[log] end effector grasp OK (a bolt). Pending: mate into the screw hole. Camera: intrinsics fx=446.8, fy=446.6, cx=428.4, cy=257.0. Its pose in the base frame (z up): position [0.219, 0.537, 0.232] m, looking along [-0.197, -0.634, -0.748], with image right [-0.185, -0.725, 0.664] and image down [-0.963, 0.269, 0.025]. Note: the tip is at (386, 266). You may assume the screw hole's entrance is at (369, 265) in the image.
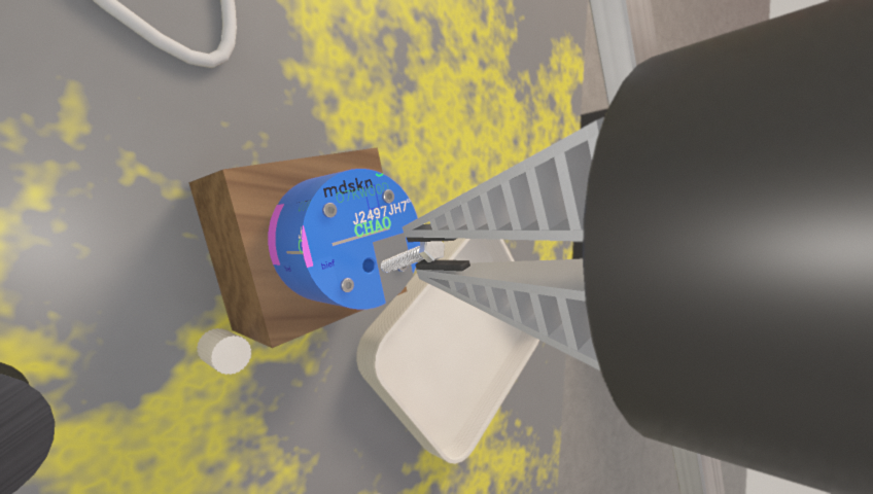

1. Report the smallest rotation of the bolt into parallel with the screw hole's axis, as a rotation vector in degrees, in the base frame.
[3, -14, 0]
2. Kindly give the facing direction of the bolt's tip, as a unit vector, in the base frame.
[-0.25, -0.04, -0.97]
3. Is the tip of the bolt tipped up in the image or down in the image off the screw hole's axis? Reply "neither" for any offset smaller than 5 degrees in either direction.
down
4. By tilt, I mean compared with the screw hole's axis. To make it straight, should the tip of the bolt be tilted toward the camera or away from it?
The tip should be tilted 7° toward the camera.
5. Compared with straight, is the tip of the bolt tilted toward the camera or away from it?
The tip is tilted 7° away from the camera.
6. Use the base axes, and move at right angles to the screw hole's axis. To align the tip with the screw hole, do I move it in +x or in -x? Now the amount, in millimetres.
-x, 0.1 mm
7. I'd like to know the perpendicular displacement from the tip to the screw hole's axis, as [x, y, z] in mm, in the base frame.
[-0.1, 0.3, 0.0]
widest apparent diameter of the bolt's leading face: 13 px
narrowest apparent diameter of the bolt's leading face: 11 px
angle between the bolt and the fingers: 14 degrees
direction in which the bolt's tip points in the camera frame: [-0.56, 0.20, 0.80]
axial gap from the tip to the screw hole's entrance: 11.0 mm
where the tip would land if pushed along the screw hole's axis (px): (369, 265)
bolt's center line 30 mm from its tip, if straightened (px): (439, 270)
